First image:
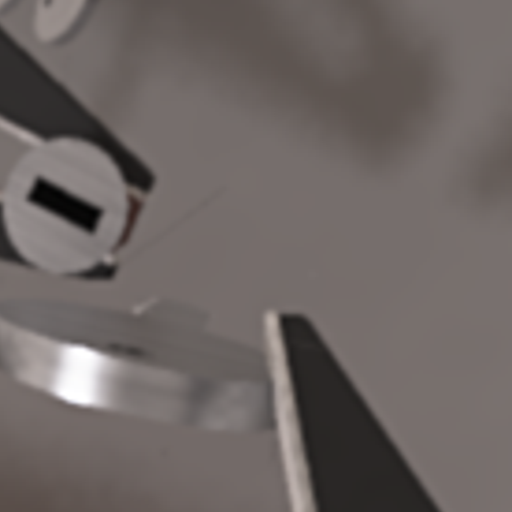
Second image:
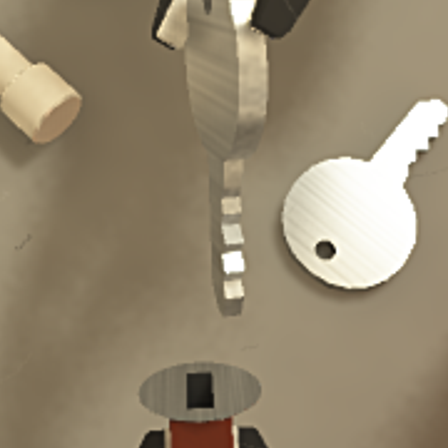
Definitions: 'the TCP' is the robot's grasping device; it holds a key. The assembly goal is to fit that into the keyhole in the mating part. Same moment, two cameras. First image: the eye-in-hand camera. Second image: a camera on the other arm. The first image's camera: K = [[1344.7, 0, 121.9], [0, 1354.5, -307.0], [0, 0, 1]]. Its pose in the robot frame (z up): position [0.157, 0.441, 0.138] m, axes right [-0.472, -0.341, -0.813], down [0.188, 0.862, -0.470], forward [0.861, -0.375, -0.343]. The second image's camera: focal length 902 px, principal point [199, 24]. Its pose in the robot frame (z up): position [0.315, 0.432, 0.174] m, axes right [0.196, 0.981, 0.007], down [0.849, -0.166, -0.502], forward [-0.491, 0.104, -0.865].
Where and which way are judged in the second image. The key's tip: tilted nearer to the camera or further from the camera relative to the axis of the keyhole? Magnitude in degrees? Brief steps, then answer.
If it were straight, the key would be seen about 68° from end-on
It's seen about 67° from end-on
Its rear end leans 68 - 67 = 1° nearer to the camera, so its tip points further from the camera
=> Further, 1 deg

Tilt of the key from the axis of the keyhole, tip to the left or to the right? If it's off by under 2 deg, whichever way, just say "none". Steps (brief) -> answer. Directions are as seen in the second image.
Tip at [229, 312]
30 mm back along its center line: [222, 85]
If it were straight, that would be at [222, 84]
The difference has a component of 0.0 px to the right
At about 7.82 px/mm, that's 0.0 / 7.82 = 0.0 mm
Its rear end leans asin(0.0 / 30) = 0° that way
=> none

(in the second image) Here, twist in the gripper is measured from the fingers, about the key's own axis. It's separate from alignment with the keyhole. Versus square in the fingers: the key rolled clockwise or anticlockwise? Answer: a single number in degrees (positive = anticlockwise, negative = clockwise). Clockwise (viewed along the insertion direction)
-14

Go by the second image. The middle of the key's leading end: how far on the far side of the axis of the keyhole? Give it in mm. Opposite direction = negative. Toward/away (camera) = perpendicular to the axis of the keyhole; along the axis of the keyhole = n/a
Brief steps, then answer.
Tip at [229, 312], keyhole at [200, 390]
Gap along the axis ≈ 2.6 mm
Pushed straight in, it lands at [230, 331]
Its miss has a component of 57.4 px further from the camera
Scale that way ≈ 3.64 px/mm
Offset = 57.4 / 3.64 = 15.8 mm
=> 15.8

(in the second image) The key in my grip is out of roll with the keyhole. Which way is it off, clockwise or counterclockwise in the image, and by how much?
Counterclockwise, by 14°.

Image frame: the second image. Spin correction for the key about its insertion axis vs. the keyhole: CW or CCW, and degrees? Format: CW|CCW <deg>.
CW 14
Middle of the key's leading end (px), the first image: [175, 313]
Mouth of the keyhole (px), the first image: [65, 205]
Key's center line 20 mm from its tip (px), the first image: [155, 338]
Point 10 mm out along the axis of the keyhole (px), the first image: [50, 209]
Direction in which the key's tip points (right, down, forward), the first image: [0.13, 0.32, 0.94]
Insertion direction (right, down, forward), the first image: [0.12, 0.31, 0.94]
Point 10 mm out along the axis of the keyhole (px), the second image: [197, 304]
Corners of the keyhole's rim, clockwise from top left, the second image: [187, 373], [212, 372], [214, 408], [187, 409]
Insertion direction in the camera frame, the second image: [0.03, 1.00, 0.07]
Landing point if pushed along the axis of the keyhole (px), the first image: [177, 310]

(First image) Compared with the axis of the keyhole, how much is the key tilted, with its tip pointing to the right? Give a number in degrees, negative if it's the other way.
1
